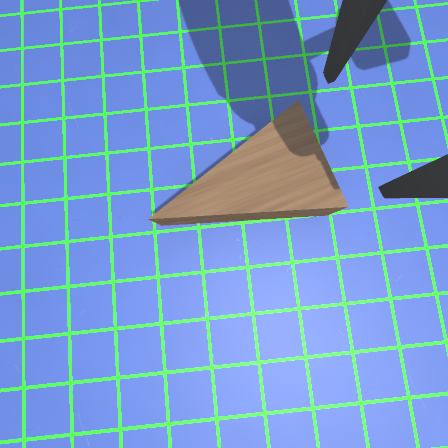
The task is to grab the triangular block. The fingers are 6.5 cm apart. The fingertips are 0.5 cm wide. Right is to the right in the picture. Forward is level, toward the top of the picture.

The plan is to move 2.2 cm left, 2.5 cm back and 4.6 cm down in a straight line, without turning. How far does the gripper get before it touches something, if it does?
About 2.7 cm
